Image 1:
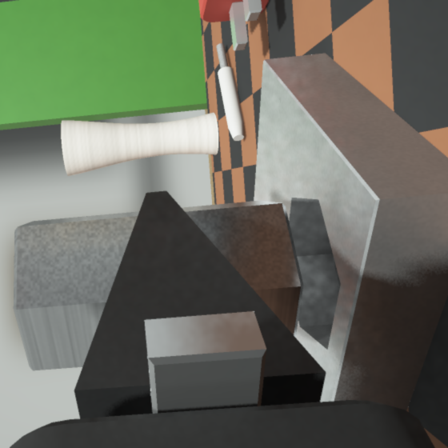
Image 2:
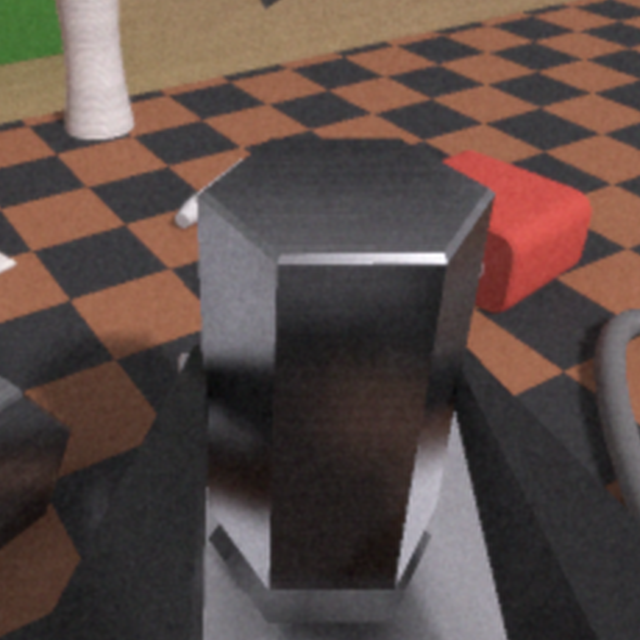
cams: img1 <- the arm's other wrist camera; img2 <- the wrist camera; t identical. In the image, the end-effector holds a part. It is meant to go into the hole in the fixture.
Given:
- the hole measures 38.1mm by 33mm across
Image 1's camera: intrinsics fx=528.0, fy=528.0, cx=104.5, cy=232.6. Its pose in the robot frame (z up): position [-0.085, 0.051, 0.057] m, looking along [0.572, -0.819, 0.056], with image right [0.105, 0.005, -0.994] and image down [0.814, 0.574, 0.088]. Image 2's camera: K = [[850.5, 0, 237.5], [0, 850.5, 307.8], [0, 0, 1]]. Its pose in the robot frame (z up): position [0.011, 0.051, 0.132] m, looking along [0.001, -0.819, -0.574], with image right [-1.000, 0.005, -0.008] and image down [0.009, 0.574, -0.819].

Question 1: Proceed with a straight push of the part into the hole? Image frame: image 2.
Yes. It's lined up and straight, so slide it straight in.
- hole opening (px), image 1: (308, 268)
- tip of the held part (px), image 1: (278, 270)
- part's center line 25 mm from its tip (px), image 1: (171, 279)
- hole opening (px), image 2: (319, 537)
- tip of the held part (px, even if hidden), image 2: (322, 509)
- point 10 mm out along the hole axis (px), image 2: (322, 496)
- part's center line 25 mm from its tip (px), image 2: (330, 394)
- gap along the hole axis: 6.9 mm
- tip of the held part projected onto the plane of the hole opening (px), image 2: (320, 537)
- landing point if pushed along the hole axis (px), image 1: (308, 268)
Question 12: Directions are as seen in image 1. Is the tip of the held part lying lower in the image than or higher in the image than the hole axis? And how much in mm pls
0.1 mm higher
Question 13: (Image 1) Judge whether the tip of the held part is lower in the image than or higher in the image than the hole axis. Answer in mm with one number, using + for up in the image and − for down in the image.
0.1
